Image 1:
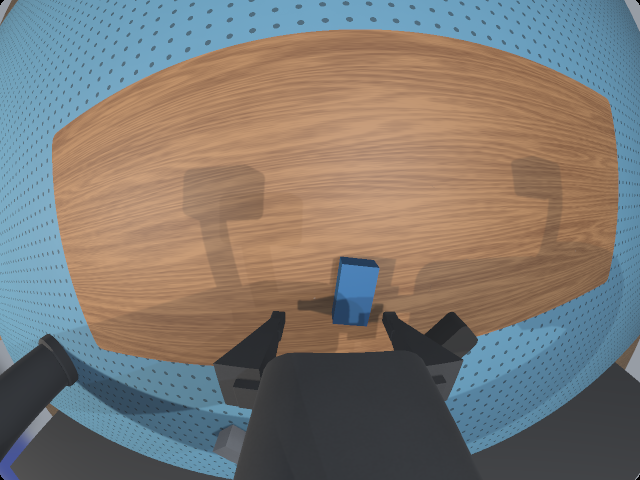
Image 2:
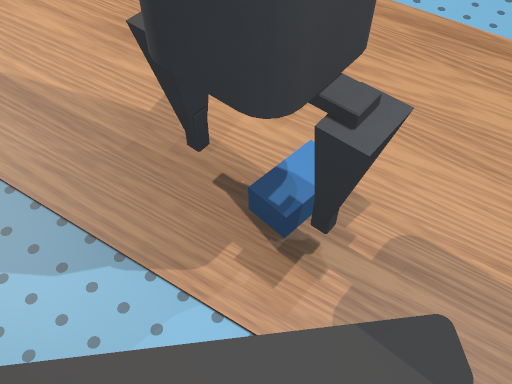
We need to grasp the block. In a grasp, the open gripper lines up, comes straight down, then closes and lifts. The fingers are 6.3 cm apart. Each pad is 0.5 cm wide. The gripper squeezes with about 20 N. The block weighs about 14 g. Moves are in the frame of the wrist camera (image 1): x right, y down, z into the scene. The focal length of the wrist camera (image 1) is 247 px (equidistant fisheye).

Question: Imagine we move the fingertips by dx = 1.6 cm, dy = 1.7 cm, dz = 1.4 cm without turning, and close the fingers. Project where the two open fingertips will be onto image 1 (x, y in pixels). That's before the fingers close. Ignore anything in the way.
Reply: (311, 333) and (397, 331)

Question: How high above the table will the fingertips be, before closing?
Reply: 0.6 cm

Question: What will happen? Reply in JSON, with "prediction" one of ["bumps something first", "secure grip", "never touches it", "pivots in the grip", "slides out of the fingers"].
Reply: {"prediction": "never touches it"}
